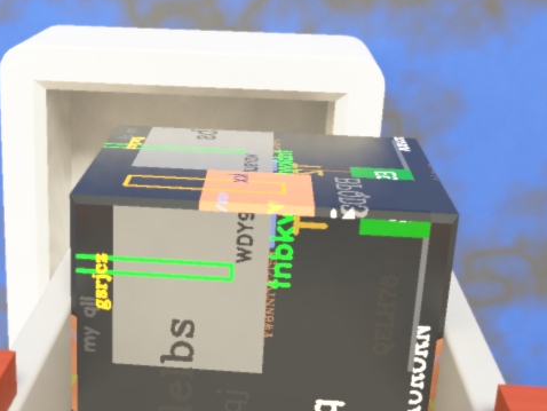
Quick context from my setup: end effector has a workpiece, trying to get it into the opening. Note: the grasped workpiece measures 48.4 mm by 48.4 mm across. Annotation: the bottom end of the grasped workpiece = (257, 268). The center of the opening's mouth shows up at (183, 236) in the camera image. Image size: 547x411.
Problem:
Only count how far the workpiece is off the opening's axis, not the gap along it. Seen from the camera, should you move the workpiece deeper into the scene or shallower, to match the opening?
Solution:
Deeper
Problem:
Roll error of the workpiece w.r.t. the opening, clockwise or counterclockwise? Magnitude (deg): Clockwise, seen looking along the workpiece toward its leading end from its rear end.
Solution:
0 degrees
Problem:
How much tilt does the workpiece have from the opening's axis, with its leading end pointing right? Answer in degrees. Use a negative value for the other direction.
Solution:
0
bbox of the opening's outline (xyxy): [43, 90, 336, 371]
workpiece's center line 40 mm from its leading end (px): (251, 372)
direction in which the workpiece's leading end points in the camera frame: [0.11, -0.34, 0.93]
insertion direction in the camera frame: [0.11, -0.34, 0.93]
